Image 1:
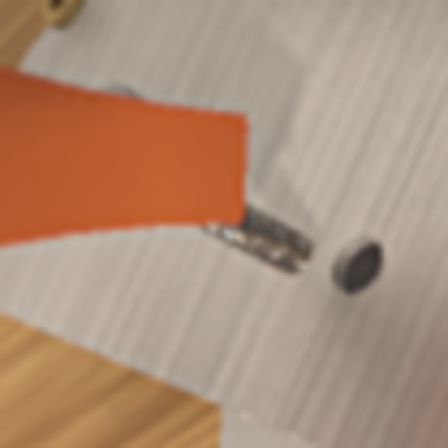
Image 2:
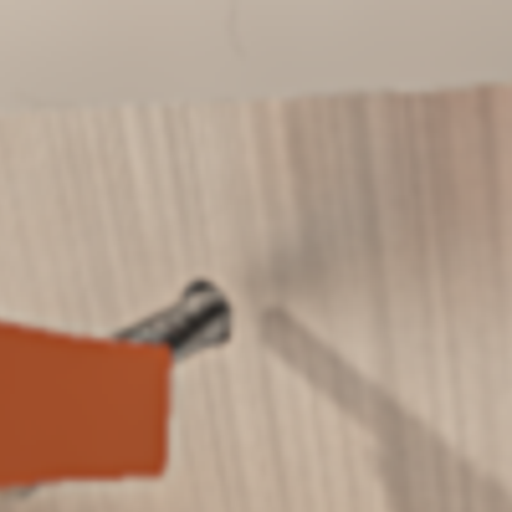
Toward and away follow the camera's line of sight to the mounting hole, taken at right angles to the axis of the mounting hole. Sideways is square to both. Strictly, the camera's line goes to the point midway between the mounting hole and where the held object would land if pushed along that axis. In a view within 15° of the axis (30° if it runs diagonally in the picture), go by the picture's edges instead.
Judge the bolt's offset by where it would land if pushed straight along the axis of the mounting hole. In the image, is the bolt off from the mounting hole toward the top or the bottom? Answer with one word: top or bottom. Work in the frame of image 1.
bottom
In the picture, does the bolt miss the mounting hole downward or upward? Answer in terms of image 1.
It misses downward in the picture.
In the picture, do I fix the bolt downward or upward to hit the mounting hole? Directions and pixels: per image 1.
Fix it upward in the picture.
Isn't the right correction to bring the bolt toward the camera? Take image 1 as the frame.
Yes
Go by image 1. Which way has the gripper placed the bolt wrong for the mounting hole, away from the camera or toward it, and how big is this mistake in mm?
Away from the camera, 3.6 mm.
